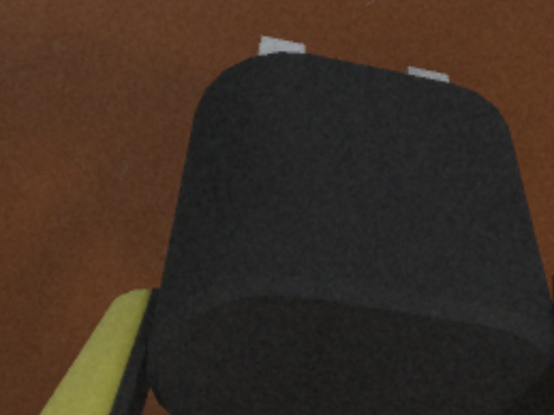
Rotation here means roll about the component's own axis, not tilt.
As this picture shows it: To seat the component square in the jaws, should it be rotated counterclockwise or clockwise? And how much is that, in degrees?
19 degrees counterclockwise
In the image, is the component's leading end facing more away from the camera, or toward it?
Away
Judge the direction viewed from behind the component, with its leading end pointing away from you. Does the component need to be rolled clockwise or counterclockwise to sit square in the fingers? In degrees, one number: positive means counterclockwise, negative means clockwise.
19
